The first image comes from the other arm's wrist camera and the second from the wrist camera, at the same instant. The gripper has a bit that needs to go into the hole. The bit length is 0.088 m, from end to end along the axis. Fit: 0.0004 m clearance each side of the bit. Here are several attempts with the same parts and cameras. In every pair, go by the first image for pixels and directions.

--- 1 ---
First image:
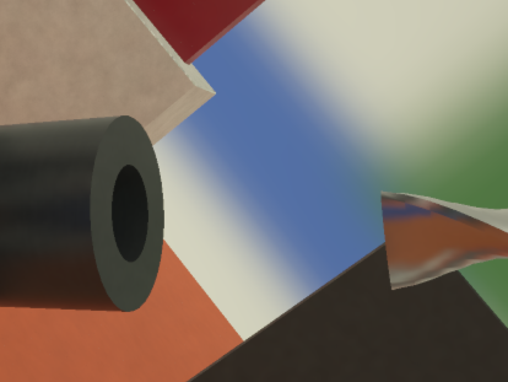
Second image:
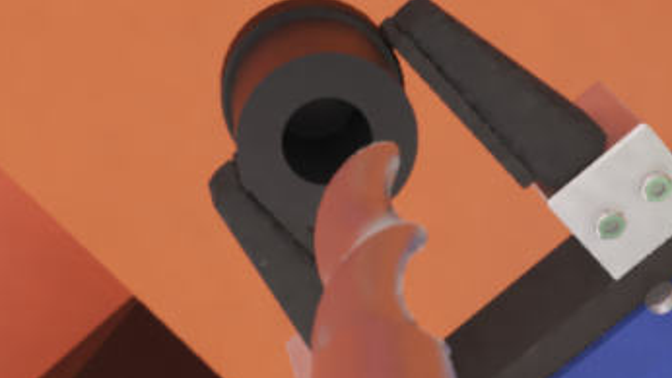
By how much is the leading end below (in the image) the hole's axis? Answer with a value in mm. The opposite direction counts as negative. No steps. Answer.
3
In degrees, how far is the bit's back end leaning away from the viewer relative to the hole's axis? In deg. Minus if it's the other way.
3
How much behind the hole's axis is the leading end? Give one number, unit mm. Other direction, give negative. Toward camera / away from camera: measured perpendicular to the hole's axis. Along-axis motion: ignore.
1
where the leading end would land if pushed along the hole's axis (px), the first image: (134, 241)

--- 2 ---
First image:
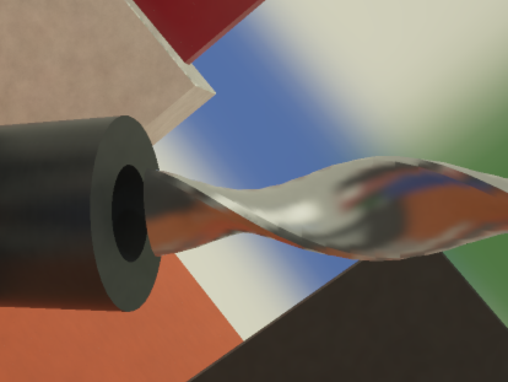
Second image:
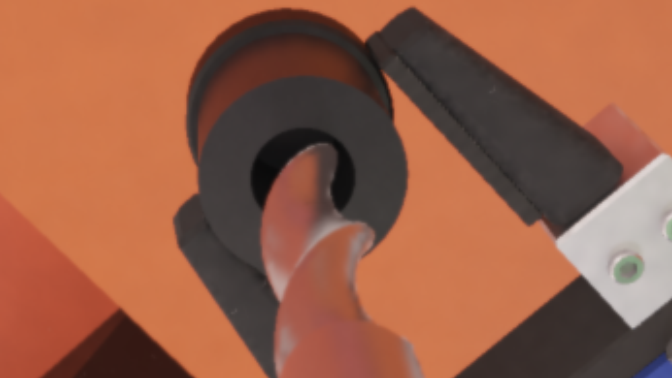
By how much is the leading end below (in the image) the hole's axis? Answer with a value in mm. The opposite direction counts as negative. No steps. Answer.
0
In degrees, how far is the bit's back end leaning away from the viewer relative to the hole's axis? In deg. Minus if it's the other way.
0
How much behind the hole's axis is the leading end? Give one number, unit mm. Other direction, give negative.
0
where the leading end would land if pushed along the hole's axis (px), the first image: (130, 213)

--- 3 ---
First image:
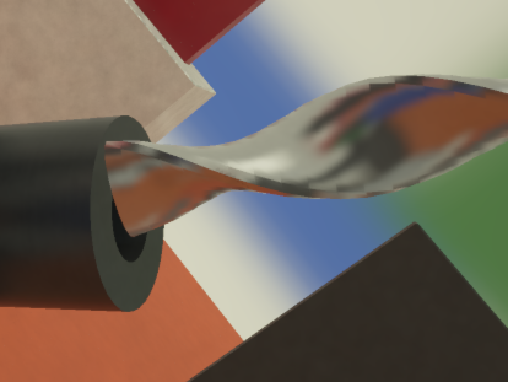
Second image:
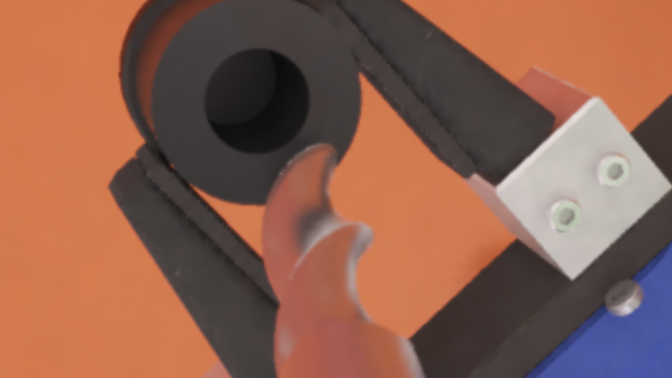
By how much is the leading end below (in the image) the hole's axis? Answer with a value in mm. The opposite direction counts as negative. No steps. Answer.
-3
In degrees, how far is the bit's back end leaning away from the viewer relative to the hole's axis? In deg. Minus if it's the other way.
0
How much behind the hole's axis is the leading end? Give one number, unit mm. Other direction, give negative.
-9
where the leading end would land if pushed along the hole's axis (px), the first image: (96, 190)

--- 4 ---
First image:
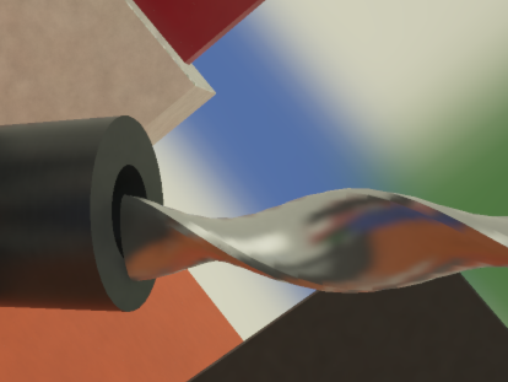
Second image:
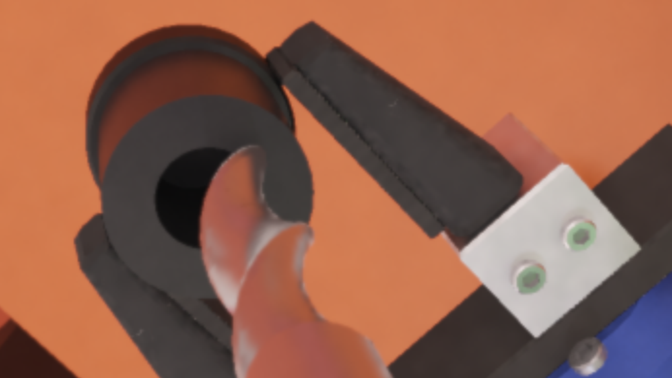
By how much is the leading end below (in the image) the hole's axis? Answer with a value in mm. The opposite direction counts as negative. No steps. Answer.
3
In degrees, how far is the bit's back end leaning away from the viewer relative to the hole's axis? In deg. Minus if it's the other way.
-1
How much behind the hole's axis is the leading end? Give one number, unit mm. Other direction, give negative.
-1
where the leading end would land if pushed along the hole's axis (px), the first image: (128, 238)
